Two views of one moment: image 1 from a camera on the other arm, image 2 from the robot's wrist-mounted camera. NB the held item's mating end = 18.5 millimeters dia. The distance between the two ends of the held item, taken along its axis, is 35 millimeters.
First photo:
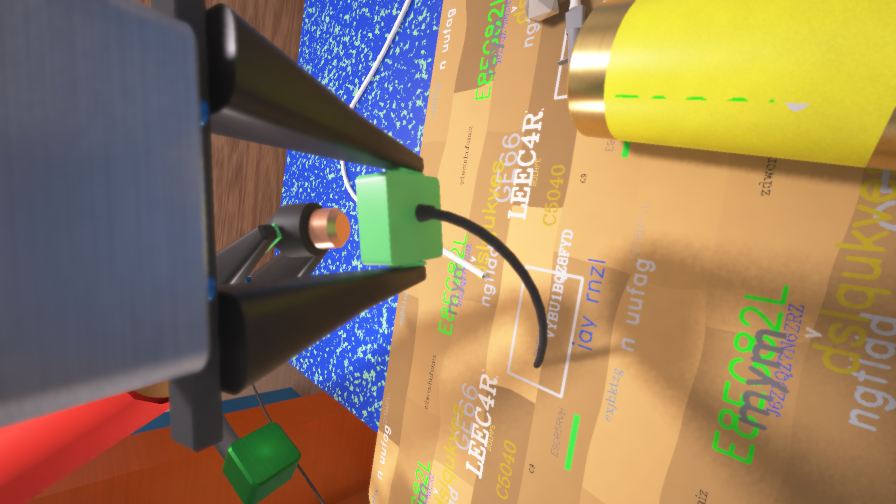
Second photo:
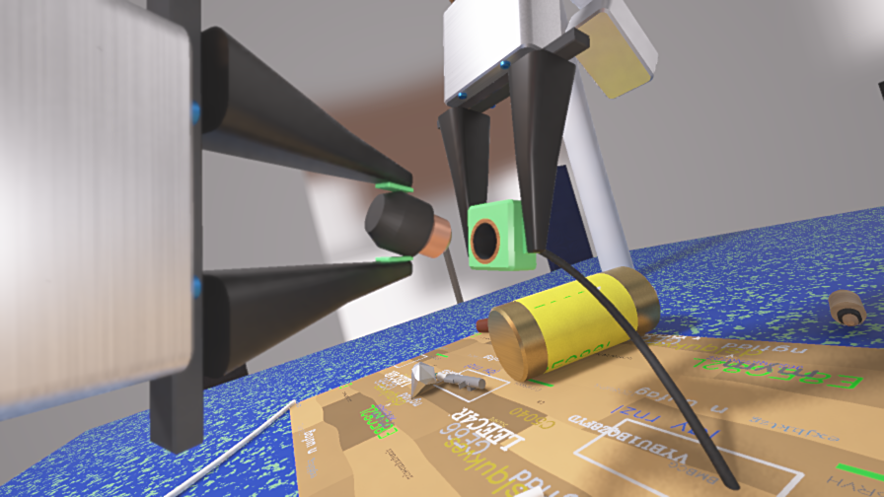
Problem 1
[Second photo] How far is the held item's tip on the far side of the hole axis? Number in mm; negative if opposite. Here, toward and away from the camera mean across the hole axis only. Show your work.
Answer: The second photo: tip at (442, 240), hole at (484, 241)
The first photo: tip at (343, 227), hole at (388, 215)
Let g be the gap along the axis, d the offset away from the second photo's camera, and s the offset downward in the second photo
s ≈ -0.2 mm
In the second photo it looks 18.5 mm out along the axis: 0.76 g + 0.64 d = 18.5
In the first photo it looks 4.2 mm across the axis (down is positive): -1.0 d - 0.01 s = 4.2
Solving: g = 27.9 mm, d = -4.2 mm
Final answer: -4.2

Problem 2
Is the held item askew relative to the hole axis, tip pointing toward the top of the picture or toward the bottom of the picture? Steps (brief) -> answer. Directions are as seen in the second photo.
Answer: Tip at (442, 240)
30 mm back along its center line: (384, 216)
If it were straight, that would be at (380, 240)
The difference has a component of 23.2 px toward the top of the picture
At about 2.48 px/mm, that's 23.2 / 2.48 = 9.4 mm
Its back end leans asin(9.4 / 30) = 18° that way, so its tip points toward the bottom of the picture
Final answer: down
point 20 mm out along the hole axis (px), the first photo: (354, 217)
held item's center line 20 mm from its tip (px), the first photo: (304, 229)
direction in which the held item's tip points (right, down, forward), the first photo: [0.97, -0.04, -0.25]
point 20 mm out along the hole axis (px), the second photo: (451, 241)
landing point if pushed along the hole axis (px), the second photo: (490, 240)
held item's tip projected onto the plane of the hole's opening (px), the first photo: (389, 225)
